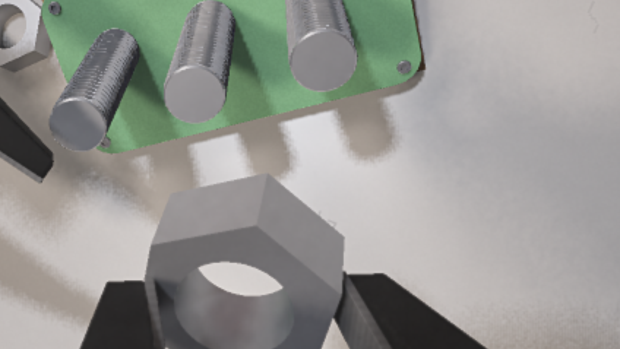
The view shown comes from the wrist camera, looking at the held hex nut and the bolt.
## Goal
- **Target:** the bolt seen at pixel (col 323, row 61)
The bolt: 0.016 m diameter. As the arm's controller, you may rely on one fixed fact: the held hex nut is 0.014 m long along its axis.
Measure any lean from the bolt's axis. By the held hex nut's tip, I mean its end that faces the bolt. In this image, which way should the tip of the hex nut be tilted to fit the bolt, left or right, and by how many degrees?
Left, 6 degrees

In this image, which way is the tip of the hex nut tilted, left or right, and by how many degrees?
Right, 6 degrees

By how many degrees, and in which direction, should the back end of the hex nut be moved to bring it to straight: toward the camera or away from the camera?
3°, toward the camera

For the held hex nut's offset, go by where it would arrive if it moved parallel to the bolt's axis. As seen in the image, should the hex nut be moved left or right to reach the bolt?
Right
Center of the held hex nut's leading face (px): (245, 252)
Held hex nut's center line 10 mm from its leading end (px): (236, 294)
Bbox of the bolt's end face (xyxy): [291, 32, 355, 90]
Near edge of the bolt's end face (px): (322, 32)
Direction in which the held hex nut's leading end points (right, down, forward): [0.28, -0.53, 0.80]
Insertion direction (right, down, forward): [0.19, -0.48, 0.86]
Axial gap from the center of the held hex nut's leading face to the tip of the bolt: 83.1 mm
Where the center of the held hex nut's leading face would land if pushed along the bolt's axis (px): (255, 67)
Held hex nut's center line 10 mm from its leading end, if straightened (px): (243, 291)
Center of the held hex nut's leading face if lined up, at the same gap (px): (354, 249)
